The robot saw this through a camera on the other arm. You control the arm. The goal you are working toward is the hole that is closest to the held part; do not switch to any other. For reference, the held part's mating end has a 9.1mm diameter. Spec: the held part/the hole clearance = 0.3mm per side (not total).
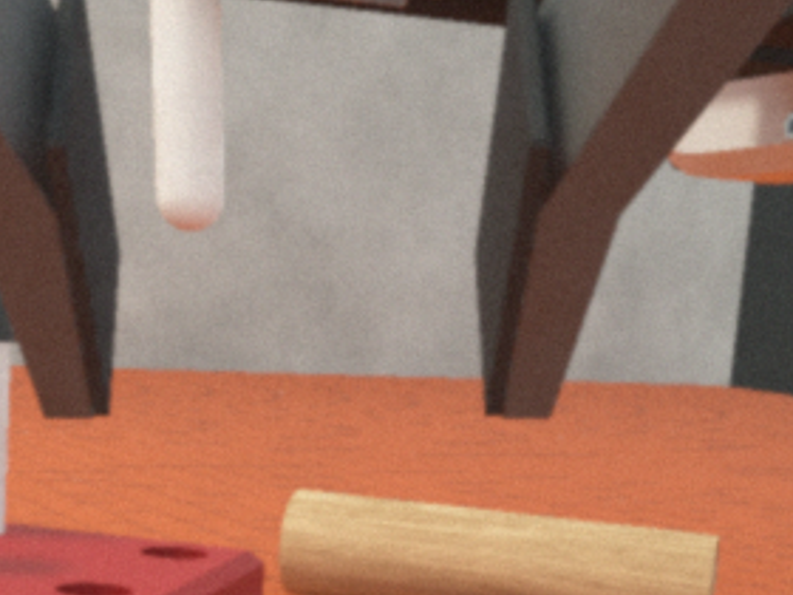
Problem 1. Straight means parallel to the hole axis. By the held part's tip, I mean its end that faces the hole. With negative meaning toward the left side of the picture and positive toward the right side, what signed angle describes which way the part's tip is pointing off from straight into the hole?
+5°
